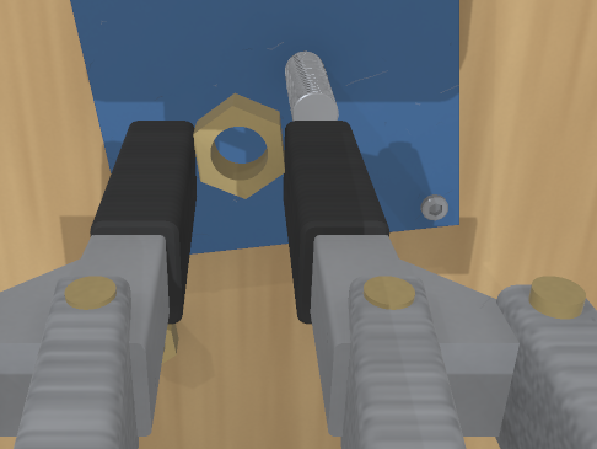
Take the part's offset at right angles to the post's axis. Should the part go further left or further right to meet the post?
right
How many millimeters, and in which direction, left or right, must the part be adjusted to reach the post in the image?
12 mm, right
